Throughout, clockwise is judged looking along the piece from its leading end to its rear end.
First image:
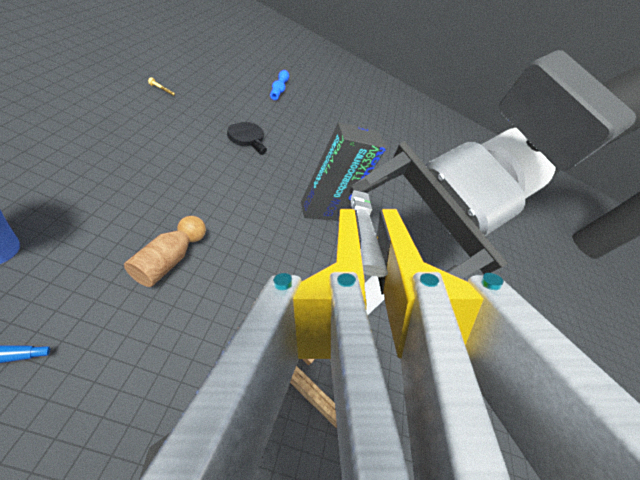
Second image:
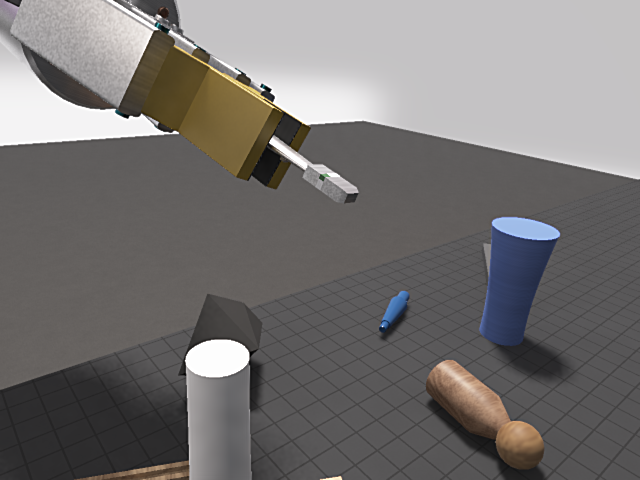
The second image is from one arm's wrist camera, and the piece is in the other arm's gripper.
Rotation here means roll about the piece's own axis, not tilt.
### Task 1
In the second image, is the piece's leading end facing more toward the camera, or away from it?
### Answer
Toward
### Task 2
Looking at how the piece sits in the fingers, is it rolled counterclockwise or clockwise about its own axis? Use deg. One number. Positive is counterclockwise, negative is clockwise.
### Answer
15
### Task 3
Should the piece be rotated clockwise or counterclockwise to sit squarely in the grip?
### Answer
Clockwise
